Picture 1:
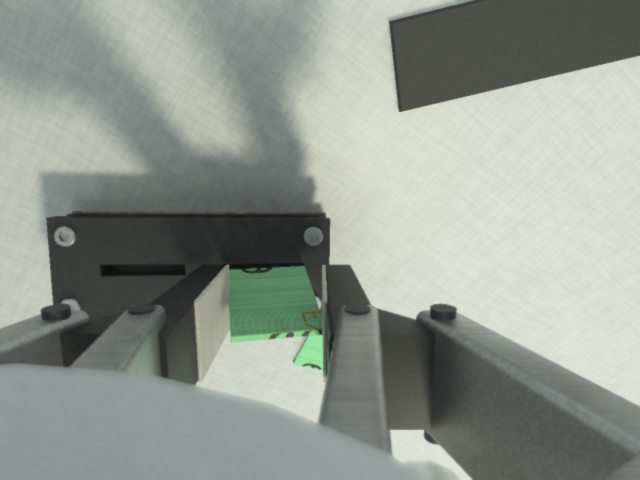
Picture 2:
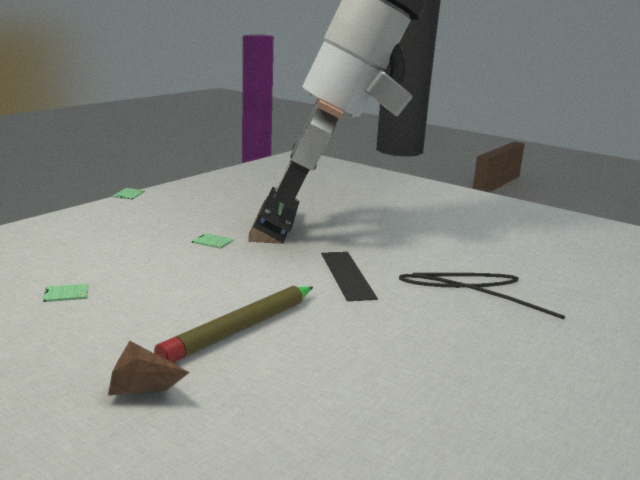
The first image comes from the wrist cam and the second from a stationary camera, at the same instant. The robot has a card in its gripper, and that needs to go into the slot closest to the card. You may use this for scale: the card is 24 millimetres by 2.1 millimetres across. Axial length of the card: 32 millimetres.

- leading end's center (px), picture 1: (266,270)
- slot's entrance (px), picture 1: (263,269)
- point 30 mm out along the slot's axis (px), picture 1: (259,293)
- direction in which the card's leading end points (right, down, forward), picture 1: [-0.20, -0.46, 0.86]
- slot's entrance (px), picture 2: (279,212)
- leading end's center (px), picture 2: (280,211)
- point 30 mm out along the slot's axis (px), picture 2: (294,187)
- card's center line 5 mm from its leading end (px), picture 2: (281,207)
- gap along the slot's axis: 2 mm
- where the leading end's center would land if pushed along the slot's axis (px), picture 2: (279,213)
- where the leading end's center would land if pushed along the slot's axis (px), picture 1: (266,269)
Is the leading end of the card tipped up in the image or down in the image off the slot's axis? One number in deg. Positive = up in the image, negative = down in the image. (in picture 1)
19
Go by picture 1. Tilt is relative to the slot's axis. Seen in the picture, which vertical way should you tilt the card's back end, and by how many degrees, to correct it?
Up, 19°
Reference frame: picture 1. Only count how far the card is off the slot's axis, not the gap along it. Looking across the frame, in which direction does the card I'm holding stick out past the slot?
To the right.
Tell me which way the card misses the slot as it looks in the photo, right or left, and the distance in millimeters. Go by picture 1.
Right, 1 millimeter
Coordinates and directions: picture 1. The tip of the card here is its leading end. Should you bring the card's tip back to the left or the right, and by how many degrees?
The right, 7°
